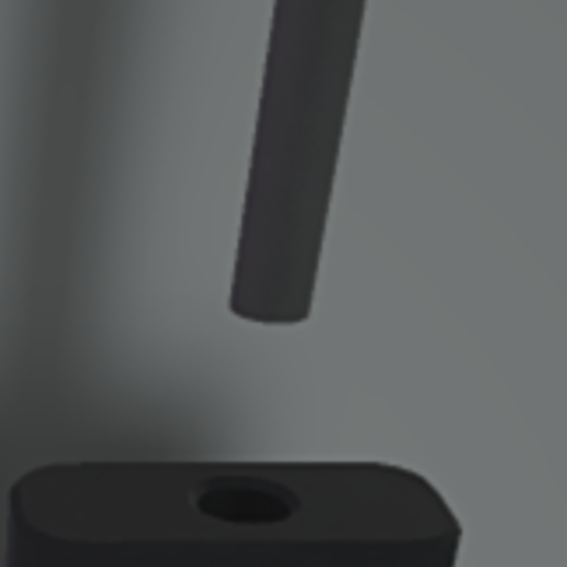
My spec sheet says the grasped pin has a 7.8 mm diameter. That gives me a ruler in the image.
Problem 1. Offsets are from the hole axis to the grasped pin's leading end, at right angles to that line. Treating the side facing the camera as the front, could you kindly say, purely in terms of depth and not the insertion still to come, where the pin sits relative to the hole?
Behind it
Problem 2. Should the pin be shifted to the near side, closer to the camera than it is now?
Yes
